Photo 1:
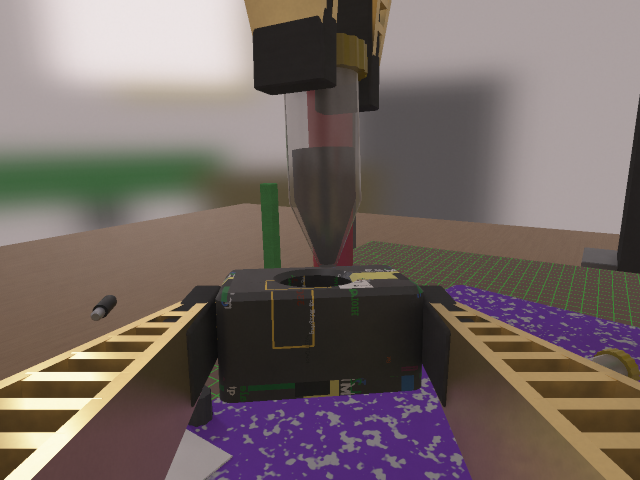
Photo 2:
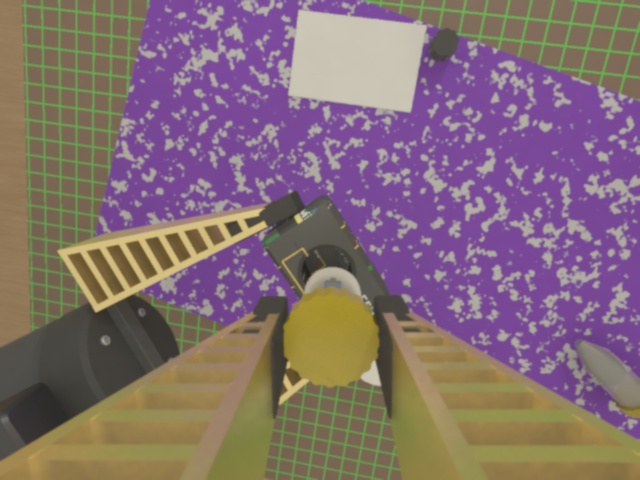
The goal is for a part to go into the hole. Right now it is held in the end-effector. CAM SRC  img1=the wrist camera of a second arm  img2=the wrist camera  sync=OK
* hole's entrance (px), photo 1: (315, 277)
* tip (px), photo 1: (327, 265)
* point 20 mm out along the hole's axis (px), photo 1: (315, 214)
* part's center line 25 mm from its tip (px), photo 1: (324, 187)
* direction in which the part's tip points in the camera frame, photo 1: [0.04, 0.99, 0.13]
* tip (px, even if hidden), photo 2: (332, 281)
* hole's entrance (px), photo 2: (326, 273)
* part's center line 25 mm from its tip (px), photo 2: (332, 298)
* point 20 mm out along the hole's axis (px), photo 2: (326, 286)
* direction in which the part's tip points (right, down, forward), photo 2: [0.04, -0.15, 0.99]
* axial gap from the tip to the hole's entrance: 3 mm
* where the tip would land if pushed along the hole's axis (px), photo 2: (332, 279)
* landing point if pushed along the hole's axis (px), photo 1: (327, 276)

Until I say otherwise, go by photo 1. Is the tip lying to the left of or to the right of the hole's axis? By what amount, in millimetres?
4 mm right

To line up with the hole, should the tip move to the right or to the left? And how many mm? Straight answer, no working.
4 mm left

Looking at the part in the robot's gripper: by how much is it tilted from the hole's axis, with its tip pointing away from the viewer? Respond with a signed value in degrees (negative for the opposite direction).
0

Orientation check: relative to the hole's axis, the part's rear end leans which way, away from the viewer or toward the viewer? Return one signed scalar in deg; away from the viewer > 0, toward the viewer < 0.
0

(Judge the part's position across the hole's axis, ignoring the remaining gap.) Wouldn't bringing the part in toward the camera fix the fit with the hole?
Yes

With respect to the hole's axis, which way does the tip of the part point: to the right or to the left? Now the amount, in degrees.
2° right

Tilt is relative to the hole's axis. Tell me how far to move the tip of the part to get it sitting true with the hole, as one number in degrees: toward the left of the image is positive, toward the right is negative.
2°

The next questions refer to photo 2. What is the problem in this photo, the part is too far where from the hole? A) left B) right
B

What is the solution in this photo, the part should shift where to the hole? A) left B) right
A

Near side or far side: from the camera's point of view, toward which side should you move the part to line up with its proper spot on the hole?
Near side

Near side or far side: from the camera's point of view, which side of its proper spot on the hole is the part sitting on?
Far side
